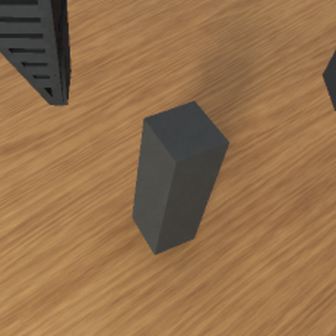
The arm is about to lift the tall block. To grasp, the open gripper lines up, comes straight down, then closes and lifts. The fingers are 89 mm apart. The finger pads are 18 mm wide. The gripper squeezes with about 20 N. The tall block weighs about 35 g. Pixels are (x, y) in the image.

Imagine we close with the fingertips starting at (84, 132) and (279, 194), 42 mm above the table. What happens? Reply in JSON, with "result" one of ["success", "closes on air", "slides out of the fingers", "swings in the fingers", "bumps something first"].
{"result": "success"}
